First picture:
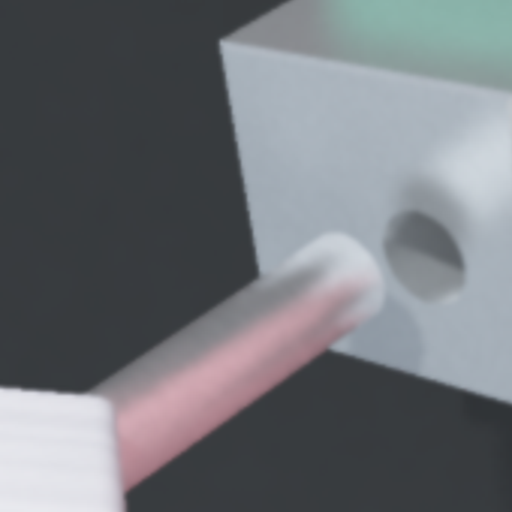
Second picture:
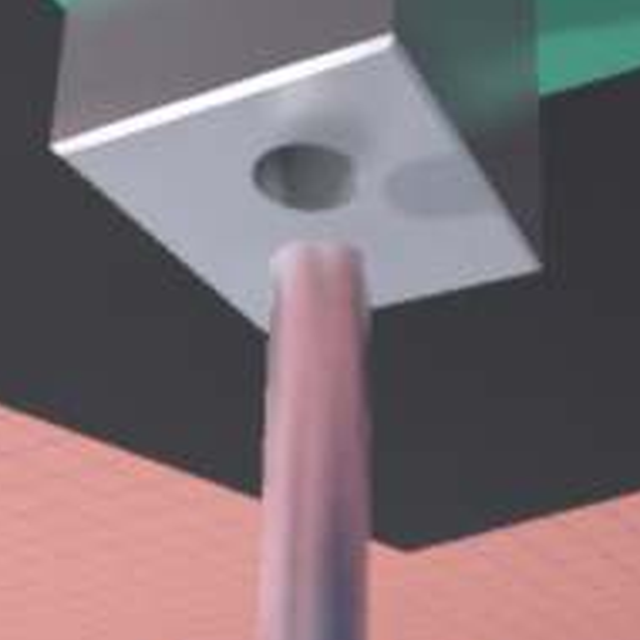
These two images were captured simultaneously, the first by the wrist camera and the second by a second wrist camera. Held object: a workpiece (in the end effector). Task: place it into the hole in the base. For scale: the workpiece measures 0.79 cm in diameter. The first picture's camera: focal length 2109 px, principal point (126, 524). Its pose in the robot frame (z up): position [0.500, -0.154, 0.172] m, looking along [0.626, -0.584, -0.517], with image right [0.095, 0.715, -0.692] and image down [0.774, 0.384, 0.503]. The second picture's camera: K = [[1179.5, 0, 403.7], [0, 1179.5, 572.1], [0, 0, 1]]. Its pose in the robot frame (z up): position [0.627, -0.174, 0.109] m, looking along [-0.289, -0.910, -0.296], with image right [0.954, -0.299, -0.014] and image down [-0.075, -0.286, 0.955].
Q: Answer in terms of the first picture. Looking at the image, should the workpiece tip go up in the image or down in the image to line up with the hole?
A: Down
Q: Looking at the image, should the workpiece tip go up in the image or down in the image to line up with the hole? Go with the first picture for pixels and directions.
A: Down
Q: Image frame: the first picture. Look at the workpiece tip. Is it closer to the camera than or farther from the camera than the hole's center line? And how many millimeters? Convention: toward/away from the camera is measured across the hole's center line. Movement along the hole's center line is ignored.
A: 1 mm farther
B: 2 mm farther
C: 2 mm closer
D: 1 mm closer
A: B
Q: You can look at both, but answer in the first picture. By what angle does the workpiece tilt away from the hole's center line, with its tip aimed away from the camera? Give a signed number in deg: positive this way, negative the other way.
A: -1
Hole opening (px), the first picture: (423, 258)
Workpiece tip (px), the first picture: (347, 276)
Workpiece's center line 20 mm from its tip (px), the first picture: (181, 390)
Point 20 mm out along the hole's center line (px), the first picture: (265, 369)
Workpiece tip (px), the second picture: (321, 266)
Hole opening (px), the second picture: (307, 178)
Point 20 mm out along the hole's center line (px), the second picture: (296, 413)
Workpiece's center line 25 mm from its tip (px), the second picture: (314, 568)
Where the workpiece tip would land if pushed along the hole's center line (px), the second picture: (323, 204)
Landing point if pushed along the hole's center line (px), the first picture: (391, 245)
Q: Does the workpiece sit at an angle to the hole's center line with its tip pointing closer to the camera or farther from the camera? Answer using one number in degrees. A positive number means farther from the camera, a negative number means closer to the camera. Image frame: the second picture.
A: -1
